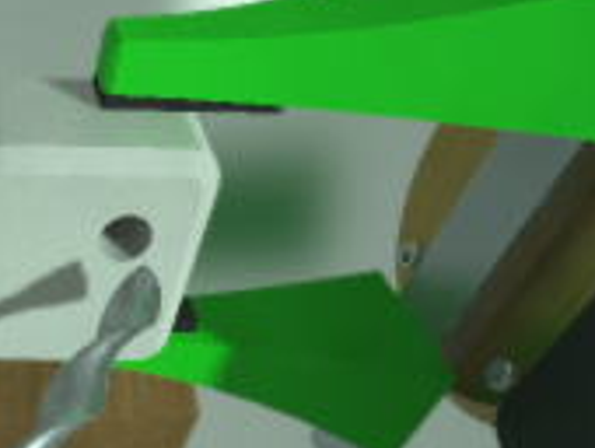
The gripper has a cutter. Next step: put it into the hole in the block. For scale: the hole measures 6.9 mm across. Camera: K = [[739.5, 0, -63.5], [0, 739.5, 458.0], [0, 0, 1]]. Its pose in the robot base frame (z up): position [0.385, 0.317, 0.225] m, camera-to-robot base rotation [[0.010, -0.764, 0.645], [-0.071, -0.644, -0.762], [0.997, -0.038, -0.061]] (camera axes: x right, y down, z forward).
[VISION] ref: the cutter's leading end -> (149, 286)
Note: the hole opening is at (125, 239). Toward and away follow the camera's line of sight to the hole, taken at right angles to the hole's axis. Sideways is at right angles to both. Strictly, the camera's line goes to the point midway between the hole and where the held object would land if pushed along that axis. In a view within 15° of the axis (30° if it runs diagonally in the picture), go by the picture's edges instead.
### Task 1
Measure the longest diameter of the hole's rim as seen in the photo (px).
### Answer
56 px
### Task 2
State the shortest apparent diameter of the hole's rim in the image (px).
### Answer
44 px
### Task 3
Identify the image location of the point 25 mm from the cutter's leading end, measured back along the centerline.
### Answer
(57, 423)
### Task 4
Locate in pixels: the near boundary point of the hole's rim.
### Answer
(119, 217)
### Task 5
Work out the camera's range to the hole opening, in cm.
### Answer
10.2 cm
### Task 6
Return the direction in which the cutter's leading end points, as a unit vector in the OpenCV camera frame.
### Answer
[0.53, -0.70, 0.47]
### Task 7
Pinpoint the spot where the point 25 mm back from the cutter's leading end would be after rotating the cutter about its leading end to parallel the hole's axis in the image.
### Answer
(192, 436)
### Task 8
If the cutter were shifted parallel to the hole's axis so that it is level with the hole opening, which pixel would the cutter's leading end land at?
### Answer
(138, 249)
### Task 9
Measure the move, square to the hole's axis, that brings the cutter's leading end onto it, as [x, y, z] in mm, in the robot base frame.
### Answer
[0.0, 1.7, -1.9]
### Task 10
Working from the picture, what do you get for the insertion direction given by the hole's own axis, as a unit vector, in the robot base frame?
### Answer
[1.00, 0.00, 0.00]
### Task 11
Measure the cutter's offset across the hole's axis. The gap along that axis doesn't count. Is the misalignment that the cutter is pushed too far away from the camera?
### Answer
Yes
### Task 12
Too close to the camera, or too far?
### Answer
Too far.
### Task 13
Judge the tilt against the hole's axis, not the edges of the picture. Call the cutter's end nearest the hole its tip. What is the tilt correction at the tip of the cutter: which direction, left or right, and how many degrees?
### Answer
Left, 31.1°
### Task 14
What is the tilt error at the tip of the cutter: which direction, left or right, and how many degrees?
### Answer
Right, 31.1°
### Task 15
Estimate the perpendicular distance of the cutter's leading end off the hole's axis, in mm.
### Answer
2.5 mm
